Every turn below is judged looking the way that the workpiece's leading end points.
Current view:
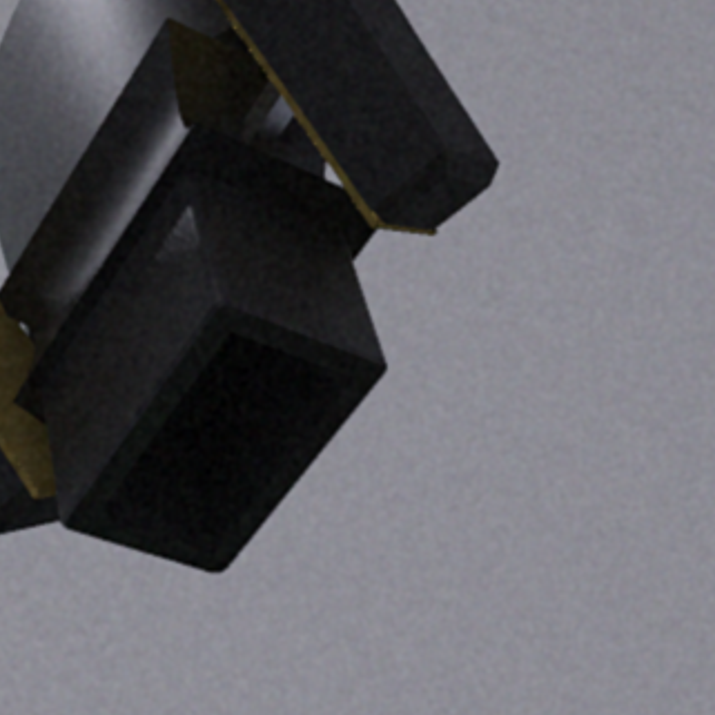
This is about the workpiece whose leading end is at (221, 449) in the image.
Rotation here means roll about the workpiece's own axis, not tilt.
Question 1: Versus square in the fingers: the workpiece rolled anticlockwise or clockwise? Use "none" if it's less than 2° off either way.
clockwise
